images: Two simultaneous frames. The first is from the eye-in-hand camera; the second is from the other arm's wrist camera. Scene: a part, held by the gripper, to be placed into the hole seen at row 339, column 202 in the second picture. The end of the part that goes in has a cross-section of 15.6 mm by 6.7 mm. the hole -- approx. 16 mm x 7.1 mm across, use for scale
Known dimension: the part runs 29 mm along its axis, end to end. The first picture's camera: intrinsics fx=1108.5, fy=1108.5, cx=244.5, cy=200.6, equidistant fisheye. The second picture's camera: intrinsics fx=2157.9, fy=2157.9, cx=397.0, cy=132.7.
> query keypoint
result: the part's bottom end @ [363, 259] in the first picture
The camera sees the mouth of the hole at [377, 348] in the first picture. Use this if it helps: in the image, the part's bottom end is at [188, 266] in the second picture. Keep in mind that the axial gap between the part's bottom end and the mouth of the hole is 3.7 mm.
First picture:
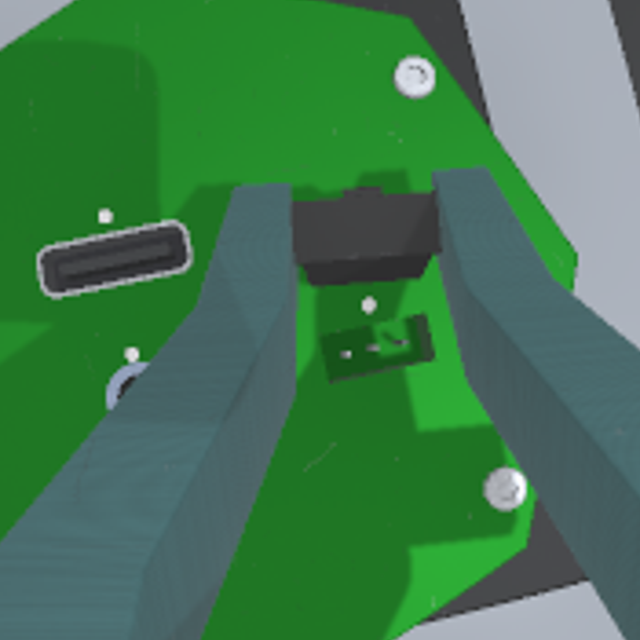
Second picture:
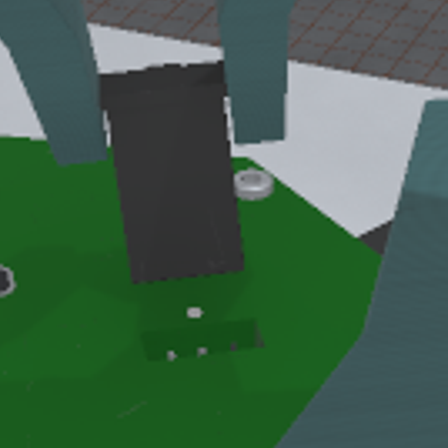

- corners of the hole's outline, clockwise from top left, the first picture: [318, 335], [426, 312], [436, 359], [328, 383]
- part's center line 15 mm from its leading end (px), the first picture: [364, 244]
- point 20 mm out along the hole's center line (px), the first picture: [395, 347]
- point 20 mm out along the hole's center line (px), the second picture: [198, 213]
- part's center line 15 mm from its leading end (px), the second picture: [175, 171]
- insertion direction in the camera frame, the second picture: [-0.02, 0.87, 0.49]
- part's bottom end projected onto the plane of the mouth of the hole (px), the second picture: [188, 288]
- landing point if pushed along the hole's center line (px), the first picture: [361, 262]

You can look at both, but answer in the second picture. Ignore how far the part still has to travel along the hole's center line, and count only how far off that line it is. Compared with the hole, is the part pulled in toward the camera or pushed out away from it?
Pushed out

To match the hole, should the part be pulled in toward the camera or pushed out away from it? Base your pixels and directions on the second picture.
Pulled in

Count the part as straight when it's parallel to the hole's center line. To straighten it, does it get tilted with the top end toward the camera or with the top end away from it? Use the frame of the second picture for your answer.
Top toward

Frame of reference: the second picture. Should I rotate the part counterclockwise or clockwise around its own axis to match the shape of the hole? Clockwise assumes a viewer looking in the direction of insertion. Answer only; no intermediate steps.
counterclockwise

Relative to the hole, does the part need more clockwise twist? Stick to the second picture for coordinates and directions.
No.

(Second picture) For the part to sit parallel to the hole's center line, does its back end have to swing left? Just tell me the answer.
no

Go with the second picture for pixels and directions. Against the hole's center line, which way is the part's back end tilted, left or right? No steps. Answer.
left
